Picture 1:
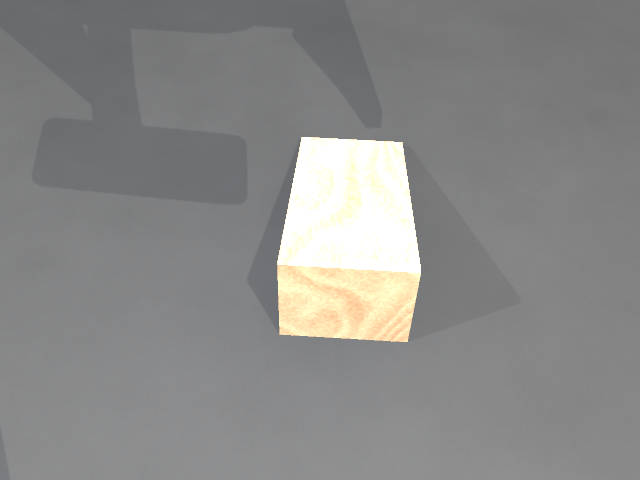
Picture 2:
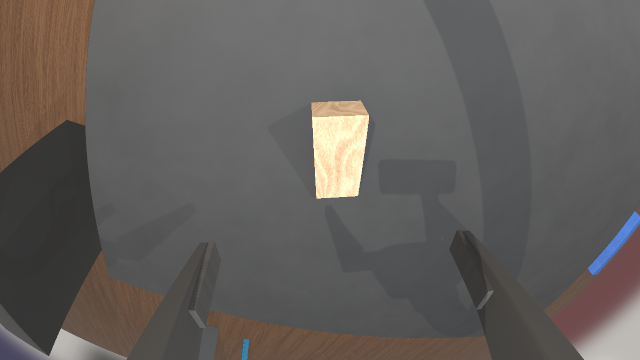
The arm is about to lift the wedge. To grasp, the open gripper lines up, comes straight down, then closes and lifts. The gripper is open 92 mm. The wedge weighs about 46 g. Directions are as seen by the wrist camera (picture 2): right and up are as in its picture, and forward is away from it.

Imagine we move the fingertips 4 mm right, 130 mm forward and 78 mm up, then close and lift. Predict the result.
It's held firmly, and lifts cleanly.
